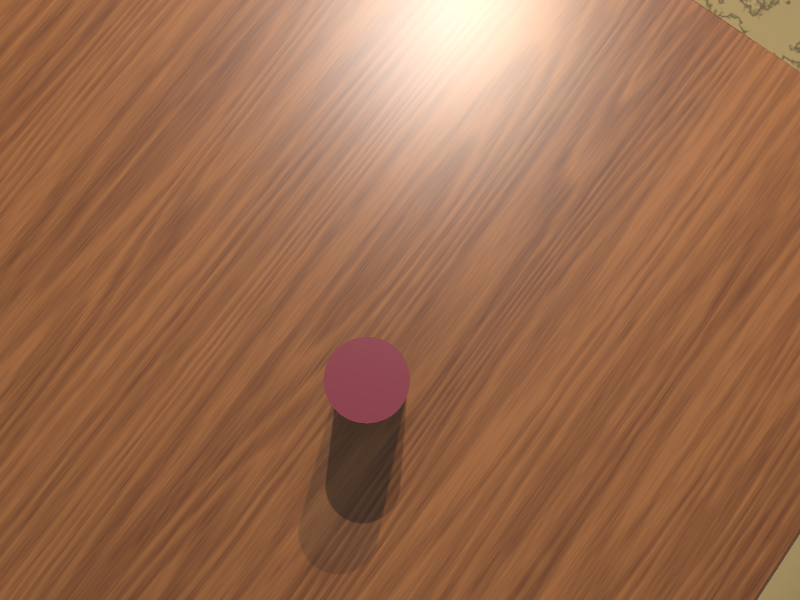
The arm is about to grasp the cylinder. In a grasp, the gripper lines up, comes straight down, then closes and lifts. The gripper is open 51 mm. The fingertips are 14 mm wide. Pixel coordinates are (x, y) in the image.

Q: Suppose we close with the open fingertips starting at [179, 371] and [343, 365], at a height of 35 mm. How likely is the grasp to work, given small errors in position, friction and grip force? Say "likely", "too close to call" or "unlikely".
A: unlikely
